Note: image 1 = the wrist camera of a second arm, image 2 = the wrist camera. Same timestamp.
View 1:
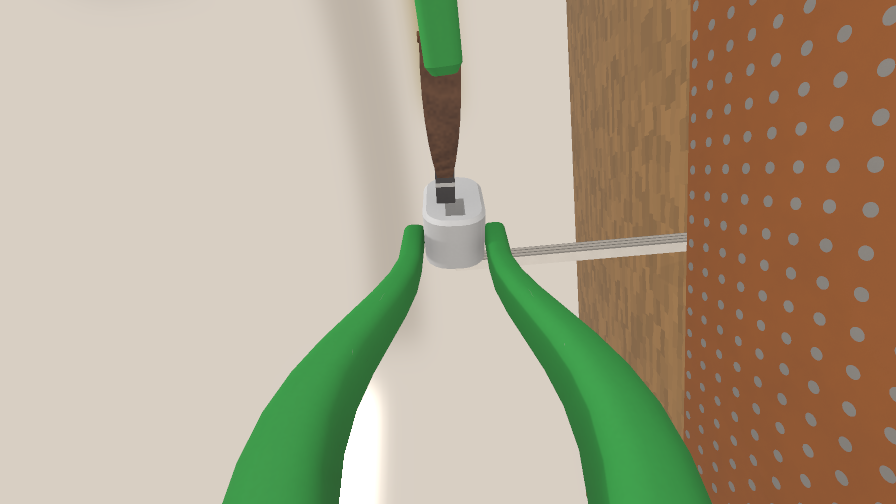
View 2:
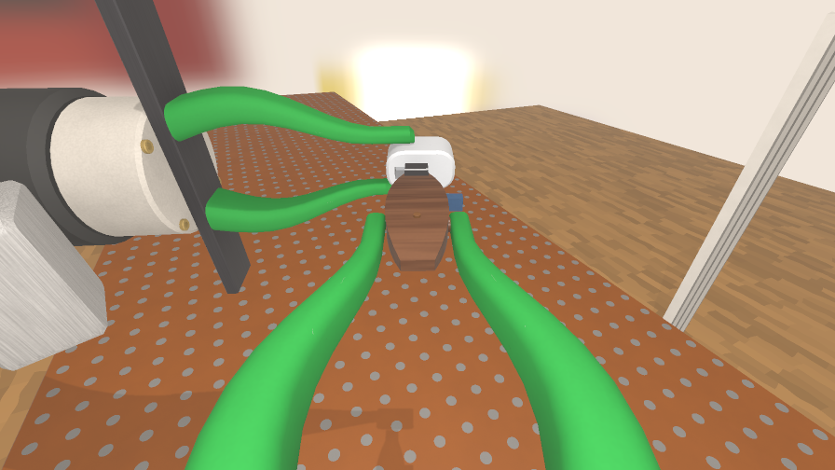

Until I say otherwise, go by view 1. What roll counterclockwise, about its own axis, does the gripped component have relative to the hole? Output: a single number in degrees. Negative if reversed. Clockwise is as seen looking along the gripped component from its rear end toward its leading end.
0

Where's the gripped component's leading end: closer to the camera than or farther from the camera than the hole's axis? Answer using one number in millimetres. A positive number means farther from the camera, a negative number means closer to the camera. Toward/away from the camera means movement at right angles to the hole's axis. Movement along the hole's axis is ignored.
4.3
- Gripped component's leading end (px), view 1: (445, 195)
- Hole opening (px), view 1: (454, 206)
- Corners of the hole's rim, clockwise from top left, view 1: (444, 199), (463, 198), (465, 215), (445, 215)
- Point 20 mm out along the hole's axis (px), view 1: (453, 138)
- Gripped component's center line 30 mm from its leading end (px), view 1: (441, 87)
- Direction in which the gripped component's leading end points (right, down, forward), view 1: [0.03, 0.80, 0.60]
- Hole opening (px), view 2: (406, 172)
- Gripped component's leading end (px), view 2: (416, 168)
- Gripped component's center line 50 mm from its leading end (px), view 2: (417, 244)
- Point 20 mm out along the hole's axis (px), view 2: (405, 197)
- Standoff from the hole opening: 1.3 mm
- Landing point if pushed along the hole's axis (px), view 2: (416, 167)
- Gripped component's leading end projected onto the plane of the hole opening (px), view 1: (445, 199)

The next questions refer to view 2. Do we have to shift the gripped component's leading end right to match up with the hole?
No
